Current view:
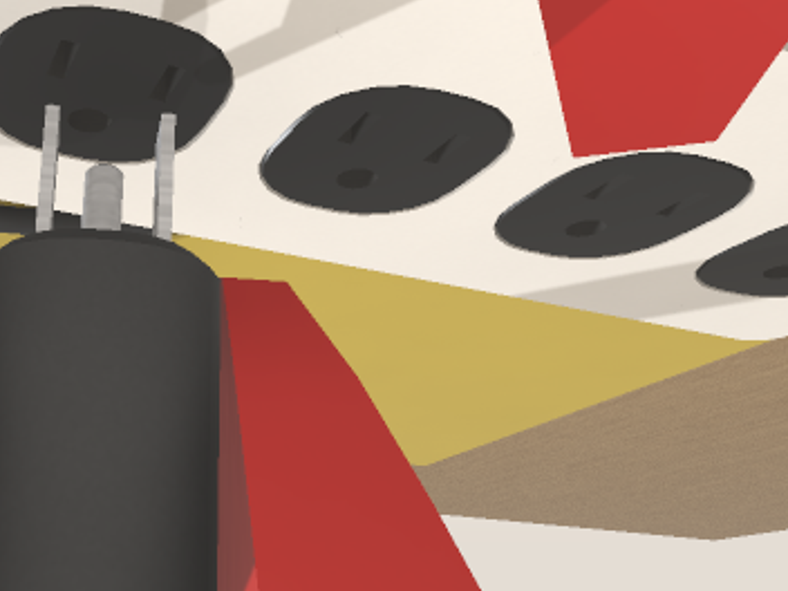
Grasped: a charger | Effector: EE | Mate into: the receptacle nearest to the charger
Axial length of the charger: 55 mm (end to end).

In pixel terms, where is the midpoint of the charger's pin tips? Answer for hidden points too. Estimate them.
(107, 146)
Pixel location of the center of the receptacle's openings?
(102, 95)
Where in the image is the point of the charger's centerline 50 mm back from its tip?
(80, 582)
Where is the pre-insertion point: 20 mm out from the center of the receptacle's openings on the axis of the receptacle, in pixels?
(93, 246)
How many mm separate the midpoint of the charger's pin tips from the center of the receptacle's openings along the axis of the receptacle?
7 mm
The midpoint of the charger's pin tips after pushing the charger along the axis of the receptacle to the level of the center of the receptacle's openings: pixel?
(110, 94)
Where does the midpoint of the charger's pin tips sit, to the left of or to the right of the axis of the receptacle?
right
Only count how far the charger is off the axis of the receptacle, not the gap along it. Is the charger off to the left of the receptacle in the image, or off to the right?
It's off to the right.
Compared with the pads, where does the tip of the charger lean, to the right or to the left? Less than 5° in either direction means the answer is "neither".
neither
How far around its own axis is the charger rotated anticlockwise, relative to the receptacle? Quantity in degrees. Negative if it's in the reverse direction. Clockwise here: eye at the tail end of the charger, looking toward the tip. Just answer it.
14.4
